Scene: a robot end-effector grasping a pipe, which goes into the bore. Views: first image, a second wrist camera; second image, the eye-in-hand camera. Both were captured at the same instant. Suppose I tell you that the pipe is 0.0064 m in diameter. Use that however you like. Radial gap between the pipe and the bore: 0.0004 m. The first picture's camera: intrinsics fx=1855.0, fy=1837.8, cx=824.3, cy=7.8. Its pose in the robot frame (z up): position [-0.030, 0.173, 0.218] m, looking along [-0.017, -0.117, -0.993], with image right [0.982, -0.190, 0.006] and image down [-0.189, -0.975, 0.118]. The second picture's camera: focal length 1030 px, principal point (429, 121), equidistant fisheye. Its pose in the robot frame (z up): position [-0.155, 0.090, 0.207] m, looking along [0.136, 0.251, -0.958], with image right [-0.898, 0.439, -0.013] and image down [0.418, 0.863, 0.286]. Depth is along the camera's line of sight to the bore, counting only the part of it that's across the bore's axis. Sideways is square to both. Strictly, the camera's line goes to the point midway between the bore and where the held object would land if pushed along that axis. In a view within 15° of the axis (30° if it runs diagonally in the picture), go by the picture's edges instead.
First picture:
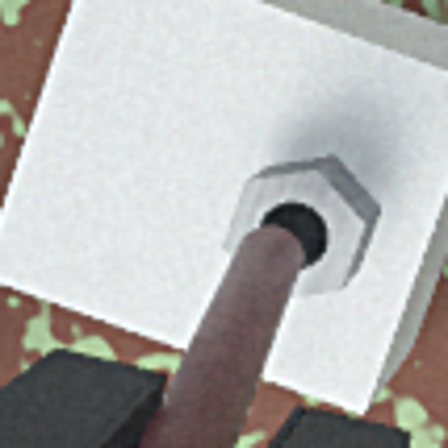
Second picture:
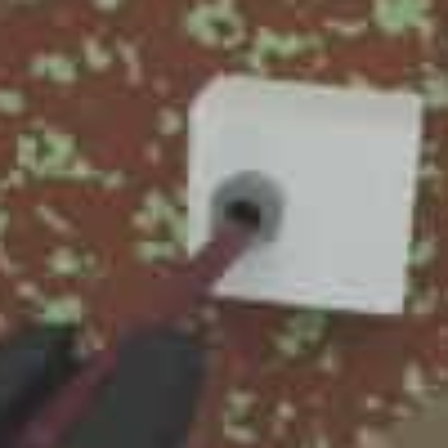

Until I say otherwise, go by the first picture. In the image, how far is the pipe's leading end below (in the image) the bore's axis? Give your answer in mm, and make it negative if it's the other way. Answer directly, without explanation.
0.0
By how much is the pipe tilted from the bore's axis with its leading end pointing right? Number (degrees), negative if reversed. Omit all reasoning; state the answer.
-9
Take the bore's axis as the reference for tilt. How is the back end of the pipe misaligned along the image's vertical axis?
Tilted down
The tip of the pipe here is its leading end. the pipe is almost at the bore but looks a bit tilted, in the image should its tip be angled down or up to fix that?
its tip should be angled down.
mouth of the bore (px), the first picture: (293, 236)
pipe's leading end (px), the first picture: (269, 257)
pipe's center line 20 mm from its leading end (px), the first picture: (240, 324)
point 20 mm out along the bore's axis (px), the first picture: (232, 288)
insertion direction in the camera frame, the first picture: [-0.01, -0.12, 0.99]
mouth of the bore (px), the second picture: (243, 218)
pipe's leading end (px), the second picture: (234, 237)
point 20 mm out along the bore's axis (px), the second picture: (222, 262)
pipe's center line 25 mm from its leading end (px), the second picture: (178, 297)
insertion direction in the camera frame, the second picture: [0.01, -0.29, 0.96]
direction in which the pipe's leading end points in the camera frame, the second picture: [0.18, -0.28, 0.94]
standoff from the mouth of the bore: 8.9 mm
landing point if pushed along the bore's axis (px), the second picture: (242, 218)
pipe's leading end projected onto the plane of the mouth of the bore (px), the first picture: (294, 235)
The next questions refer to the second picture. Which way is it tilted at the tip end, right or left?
right
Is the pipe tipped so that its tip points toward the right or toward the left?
Its tip points toward the right.
